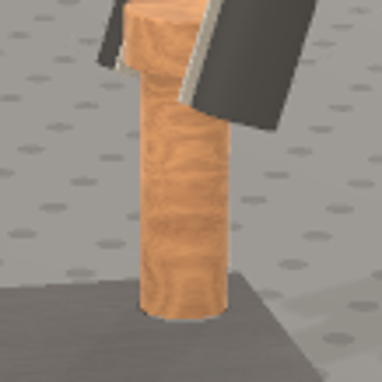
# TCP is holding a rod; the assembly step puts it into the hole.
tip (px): (184, 304)
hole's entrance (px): (183, 305)
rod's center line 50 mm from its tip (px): (185, 102)
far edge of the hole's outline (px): (183, 290)
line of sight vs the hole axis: 70.3 deg
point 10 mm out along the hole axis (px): (183, 266)
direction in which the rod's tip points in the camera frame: [-0.02, 0.91, 0.42]
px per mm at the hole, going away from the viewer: 1.4
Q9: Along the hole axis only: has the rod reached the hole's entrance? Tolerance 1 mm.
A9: yes
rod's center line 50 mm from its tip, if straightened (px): (186, 102)
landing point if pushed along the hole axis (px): (184, 305)
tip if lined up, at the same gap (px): (183, 305)
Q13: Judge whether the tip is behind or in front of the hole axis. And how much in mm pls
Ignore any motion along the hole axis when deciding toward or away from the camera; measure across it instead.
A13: Unclear from this view: probably between 6.0 mm in front and 5.0 mm behind. I'd look again from closer, or from another side.
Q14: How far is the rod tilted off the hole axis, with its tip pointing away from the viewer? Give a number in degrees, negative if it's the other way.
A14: -0.1
